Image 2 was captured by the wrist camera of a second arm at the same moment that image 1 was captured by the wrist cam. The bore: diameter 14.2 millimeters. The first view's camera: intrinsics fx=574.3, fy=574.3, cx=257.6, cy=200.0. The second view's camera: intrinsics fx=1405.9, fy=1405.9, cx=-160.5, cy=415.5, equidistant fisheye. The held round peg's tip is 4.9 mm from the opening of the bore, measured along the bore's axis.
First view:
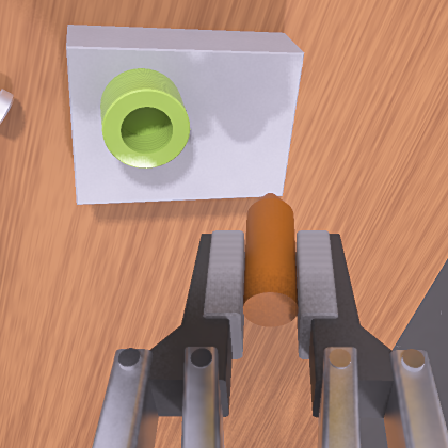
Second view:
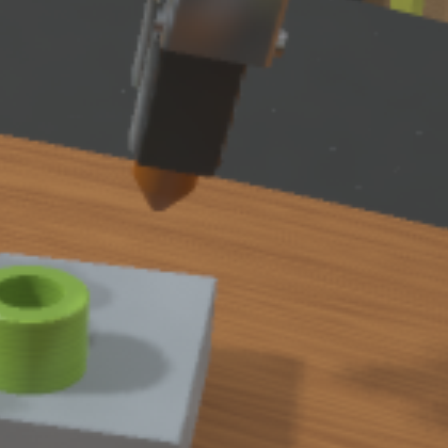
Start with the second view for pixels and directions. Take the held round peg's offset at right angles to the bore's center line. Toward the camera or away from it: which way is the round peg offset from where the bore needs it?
Away
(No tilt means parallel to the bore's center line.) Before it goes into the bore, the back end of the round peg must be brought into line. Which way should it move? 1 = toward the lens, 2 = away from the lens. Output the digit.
2
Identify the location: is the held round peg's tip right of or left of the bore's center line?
right
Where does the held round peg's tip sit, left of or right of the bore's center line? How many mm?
right, 26 mm
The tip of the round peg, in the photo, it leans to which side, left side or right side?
left
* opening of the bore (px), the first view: [147, 130]
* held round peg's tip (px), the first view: [270, 197]
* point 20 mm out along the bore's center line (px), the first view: [154, 165]
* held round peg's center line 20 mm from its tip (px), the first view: [270, 245]
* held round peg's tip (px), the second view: [157, 206]
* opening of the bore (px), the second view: [29, 291]
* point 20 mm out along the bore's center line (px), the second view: [30, 198]
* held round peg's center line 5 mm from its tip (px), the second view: [161, 188]
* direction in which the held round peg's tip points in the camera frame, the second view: [-0.04, 0.65, 0.76]
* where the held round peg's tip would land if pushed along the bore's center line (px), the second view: [156, 226]
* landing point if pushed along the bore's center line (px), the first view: [266, 189]
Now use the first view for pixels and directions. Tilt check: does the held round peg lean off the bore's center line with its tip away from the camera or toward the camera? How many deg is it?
toward, 4 deg
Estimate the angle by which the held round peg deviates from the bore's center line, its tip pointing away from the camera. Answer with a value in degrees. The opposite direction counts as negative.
-4
